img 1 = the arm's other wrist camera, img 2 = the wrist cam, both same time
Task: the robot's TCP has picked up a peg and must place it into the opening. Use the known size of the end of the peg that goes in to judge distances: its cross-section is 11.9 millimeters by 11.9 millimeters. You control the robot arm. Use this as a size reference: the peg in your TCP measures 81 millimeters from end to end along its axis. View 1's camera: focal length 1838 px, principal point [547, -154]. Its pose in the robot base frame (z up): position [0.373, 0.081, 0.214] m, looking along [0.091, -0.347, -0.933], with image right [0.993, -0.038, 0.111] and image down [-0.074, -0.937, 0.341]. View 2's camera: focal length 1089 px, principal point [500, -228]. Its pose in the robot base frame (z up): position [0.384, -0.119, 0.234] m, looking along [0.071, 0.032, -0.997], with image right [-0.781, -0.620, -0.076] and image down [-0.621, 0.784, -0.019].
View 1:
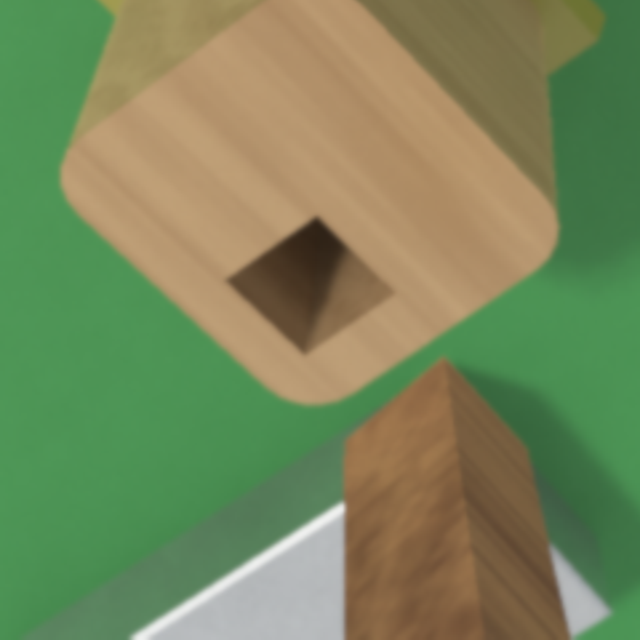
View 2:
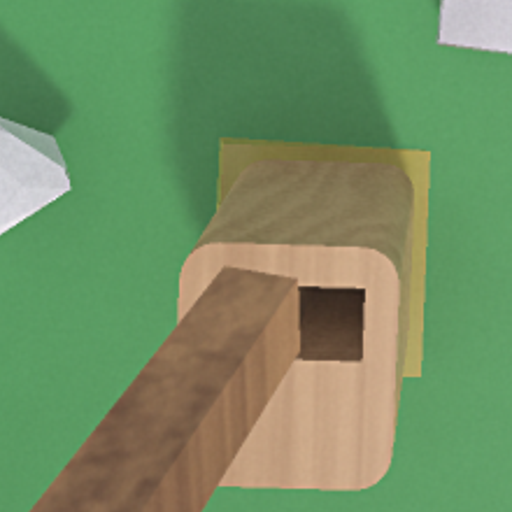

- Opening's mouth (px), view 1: [310, 286]
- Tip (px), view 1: [436, 444]
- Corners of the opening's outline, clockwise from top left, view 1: [224, 280], [316, 215], [396, 293], [304, 355]
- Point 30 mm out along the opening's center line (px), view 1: [282, 504]
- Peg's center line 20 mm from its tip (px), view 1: [447, 545]
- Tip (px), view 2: [262, 307]
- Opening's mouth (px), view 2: [327, 323]
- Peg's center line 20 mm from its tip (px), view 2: [193, 406]
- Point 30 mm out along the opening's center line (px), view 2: [296, 430]
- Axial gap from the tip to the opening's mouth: 18.5 mm
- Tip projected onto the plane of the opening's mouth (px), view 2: [284, 254]
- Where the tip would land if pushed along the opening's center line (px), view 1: [439, 317]
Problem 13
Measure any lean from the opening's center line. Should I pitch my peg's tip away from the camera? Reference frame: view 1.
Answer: No.
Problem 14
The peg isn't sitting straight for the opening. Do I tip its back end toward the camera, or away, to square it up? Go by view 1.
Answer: Away
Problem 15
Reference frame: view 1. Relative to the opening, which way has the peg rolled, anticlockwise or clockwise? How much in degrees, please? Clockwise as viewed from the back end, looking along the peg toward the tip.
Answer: 0°
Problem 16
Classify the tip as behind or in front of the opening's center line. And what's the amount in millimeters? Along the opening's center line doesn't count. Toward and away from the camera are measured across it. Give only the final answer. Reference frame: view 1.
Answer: 2.9 mm behind
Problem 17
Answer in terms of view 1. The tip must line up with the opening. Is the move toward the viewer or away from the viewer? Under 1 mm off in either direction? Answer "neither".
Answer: Toward
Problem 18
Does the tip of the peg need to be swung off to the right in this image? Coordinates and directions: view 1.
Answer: Yes.
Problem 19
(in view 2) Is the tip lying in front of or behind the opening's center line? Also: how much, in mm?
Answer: 8.4 mm in front
